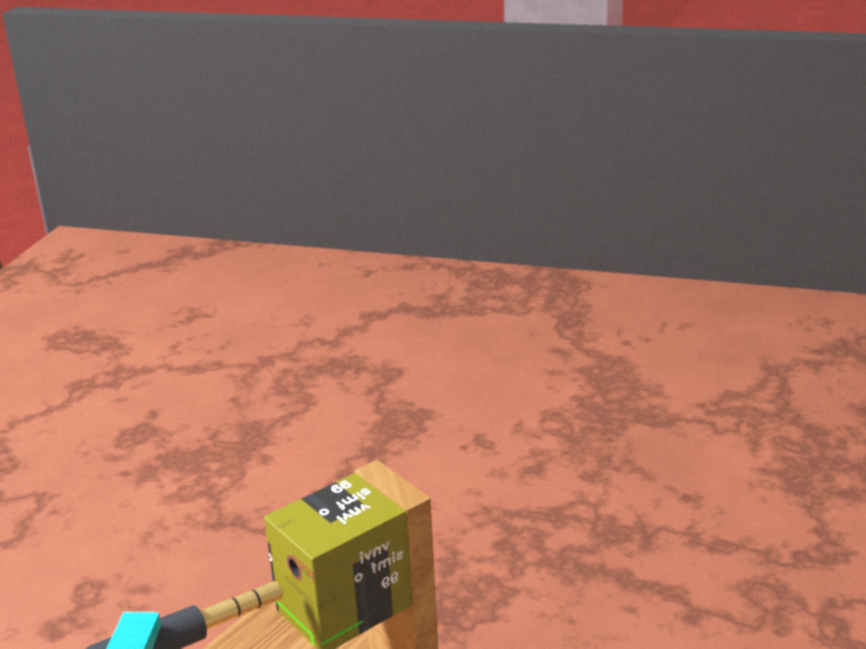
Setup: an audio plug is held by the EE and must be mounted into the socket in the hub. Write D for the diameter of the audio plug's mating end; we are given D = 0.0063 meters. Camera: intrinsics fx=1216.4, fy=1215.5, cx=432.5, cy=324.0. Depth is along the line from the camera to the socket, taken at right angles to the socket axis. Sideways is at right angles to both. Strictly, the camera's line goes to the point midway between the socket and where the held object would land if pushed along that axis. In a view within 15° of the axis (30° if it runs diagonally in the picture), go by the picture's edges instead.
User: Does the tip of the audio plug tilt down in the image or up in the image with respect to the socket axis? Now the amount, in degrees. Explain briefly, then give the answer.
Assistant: Tip at (279, 589)
30 mm back along its center line: (198, 622)
If it were straight, that would be at (199, 631)
The difference has a component of 8.6 px up in the image
At about 3.19 px/mm, that's 8.6 / 3.19 = 2.7 mm
Its rear end leans asin(2.7 / 30) = 5° that way, so its tip points down in the image
Answer: Down, 5 deg

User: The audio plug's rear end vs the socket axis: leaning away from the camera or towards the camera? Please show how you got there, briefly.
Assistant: If it were straight, the audio plug would be seen about 69° from end-on
It's seen about 65° from end-on
Its rear end leans 69 - 65 = 4° towards the camera, so its tip points away from the camera
Answer: Towards

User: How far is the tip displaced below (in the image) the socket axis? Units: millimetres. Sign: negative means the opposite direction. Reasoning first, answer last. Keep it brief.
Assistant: Tip at (279, 589), socket at (294, 567)
Gap along the axis ≈ 7.3 mm
Pushed straight in, it lands at (298, 579)
Its miss has a component of 12.6 px down in the image
Scale that way ≈ 3.03 px/mm
Offset = 12.6 / 3.03 = 4.2 mm
Answer: 4.2
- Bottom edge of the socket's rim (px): (298, 576)
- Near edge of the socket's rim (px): (297, 566)
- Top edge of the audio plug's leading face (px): (277, 583)
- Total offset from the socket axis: 4.3 mm
